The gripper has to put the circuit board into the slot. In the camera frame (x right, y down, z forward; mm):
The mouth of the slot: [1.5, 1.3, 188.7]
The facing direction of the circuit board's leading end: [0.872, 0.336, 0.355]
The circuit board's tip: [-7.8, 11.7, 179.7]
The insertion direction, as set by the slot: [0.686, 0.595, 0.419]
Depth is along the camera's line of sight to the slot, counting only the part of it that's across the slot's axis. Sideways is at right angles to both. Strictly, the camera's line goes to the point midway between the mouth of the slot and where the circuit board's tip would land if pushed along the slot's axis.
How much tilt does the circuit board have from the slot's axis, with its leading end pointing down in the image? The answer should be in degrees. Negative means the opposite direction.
-18
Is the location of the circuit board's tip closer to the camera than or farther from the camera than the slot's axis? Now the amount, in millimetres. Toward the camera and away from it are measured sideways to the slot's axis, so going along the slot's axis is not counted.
7.5 mm closer
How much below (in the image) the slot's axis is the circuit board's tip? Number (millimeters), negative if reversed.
14.3
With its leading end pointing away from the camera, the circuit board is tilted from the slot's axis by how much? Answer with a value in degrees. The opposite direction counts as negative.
-4
